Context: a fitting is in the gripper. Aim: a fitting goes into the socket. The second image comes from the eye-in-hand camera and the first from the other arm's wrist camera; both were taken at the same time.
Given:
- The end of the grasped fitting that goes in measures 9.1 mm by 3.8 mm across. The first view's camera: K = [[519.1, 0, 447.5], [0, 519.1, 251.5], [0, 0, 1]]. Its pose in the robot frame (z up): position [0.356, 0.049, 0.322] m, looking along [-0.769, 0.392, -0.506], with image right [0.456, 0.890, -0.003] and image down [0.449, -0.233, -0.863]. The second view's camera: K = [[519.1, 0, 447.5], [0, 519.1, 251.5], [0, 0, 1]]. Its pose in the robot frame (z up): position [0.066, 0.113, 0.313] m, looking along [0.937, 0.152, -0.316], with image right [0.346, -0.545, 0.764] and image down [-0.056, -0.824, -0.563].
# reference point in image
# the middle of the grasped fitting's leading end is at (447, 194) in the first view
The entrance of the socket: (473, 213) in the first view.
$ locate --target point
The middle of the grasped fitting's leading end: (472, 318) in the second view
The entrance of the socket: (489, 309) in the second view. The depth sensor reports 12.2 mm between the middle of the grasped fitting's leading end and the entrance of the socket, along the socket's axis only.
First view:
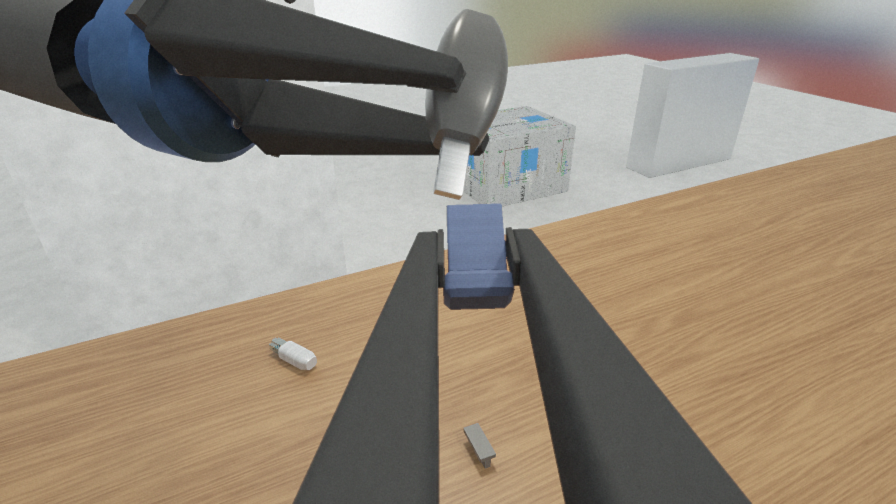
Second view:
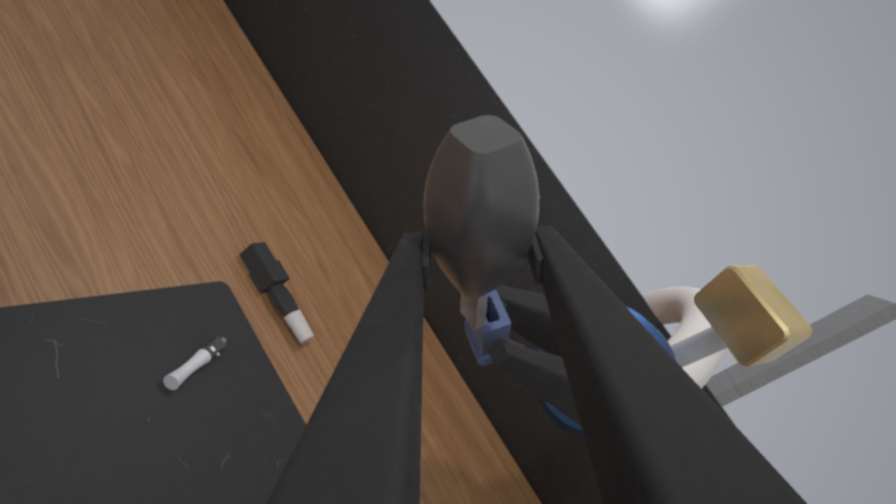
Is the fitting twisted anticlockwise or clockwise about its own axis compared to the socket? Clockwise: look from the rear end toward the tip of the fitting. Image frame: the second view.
anticlockwise
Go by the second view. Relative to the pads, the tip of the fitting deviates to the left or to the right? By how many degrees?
left, 3 degrees
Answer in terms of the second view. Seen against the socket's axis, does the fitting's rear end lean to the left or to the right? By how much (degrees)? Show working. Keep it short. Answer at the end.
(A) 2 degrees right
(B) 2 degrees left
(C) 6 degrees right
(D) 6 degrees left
Tip at (472, 318)
50 mm back along its center line: (481, 193)
If it were straight, that would be at (474, 222)
The difference has a component of 5.5 px to the right
At about 4.07 px/mm, that's 5.5 / 4.07 = 1.4 mm
Its rear end leans asin(1.4 / 50) = 2° that way, so its tip points to the left
Answer: A
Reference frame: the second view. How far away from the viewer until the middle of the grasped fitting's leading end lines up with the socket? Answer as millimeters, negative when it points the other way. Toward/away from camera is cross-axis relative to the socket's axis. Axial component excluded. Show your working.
The second view: tip at (472, 318), socket at (489, 309)
The first view: tip at (447, 194), socket at (473, 213)
Let g be the gap along the axis, d the offset away from the second view's camera, and s the offset to the right in the second view
s ≈ -5.4 mm
In the second view it looks -3.3 mm out along the axis: 0.47 g + 0.88 d + 0.03 s = -3.3
In the first view it looks 6.3 mm out along the axis: 0.87 g + 0.17 d + 0.47 s = 6.3
Solving: g = 12.1 mm, d = -10.0 mm
Answer: 10.0
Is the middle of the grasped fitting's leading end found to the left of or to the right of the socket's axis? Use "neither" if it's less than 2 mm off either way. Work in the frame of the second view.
left
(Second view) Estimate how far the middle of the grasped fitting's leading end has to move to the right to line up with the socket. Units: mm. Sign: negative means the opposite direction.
5.4
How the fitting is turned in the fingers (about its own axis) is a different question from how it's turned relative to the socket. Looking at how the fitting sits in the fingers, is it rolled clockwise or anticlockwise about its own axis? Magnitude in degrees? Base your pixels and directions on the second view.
anticlockwise, 31 degrees
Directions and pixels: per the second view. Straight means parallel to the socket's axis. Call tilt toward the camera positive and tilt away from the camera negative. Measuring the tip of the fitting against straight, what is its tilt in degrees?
+12°
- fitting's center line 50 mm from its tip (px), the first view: (468, 65)
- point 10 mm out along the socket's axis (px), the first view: (471, 184)
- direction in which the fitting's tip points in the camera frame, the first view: [-0.14, 0.93, -0.33]
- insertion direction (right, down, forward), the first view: [0.03, 0.90, -0.44]
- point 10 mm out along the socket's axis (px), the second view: (490, 294)
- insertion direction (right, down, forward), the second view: [0.03, 0.56, 0.82]
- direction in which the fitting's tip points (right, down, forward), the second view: [-0.01, 0.72, 0.70]
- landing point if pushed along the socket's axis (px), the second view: (472, 334)
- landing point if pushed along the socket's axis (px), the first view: (448, 229)
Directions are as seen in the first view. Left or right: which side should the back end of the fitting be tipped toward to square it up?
Left
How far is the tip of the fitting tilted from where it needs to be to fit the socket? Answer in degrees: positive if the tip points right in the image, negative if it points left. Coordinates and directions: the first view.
-10°
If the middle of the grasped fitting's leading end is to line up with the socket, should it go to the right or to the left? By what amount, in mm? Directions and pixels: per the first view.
right, 7.5 mm
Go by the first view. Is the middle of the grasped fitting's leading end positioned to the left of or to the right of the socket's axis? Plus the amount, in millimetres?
left, 7.5 mm
